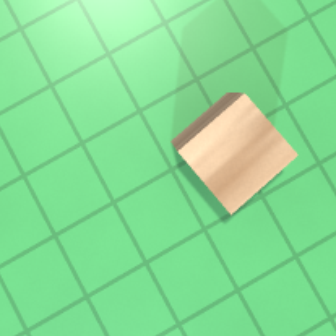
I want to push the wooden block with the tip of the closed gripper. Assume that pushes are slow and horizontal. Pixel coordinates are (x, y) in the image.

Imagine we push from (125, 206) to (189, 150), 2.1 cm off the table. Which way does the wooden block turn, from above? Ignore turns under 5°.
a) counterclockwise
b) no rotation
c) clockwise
c
